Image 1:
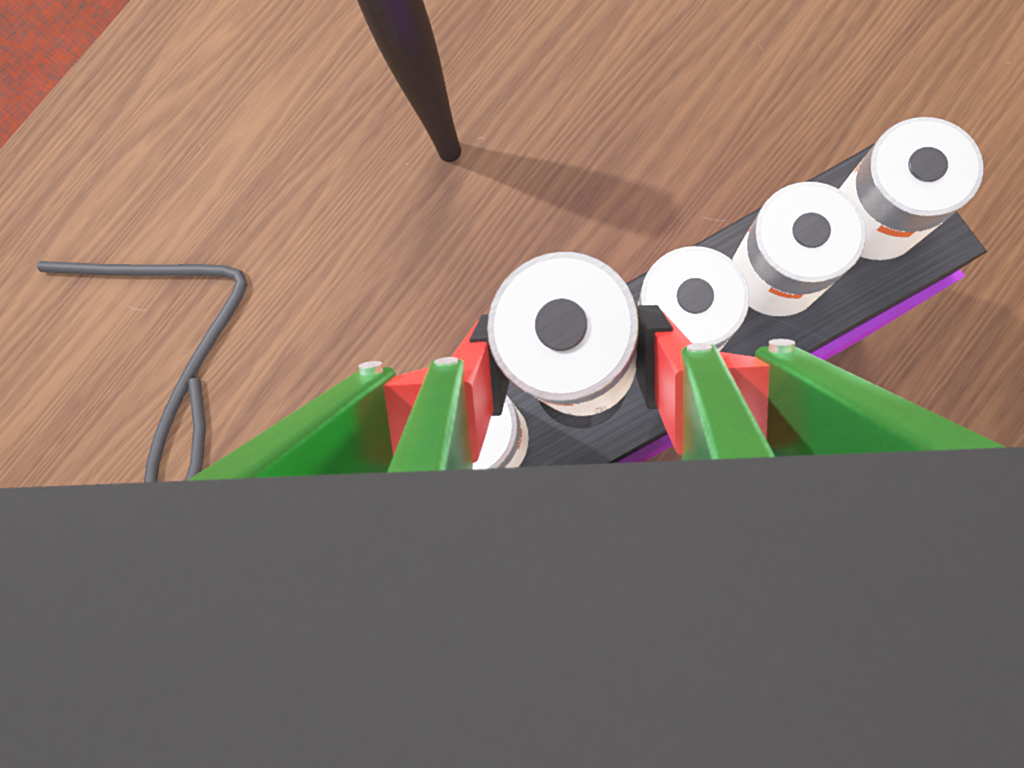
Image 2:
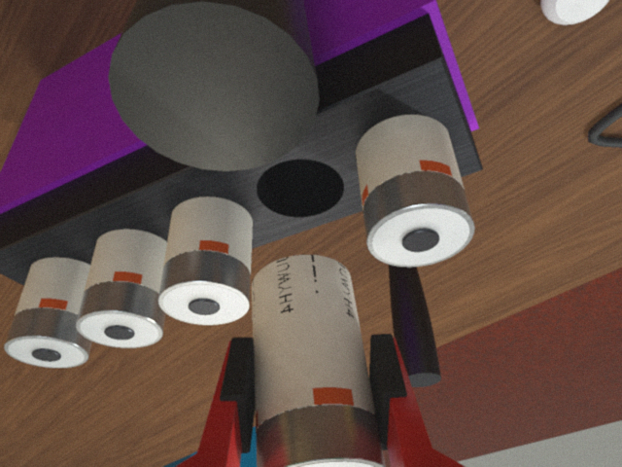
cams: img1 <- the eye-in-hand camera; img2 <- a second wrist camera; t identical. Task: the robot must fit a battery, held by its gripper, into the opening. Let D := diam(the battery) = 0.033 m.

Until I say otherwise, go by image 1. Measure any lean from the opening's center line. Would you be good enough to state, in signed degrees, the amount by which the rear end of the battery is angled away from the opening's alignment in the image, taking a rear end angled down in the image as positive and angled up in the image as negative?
+4°

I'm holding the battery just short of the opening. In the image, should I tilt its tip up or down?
Down

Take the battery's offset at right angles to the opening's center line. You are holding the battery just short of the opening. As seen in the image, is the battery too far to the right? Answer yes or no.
Yes

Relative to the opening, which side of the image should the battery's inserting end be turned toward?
Left

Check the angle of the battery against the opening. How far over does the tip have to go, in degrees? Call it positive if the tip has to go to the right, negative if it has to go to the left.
-4°

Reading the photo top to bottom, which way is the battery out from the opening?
Toward the bottom

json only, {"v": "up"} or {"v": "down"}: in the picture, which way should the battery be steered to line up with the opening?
{"v": "up"}
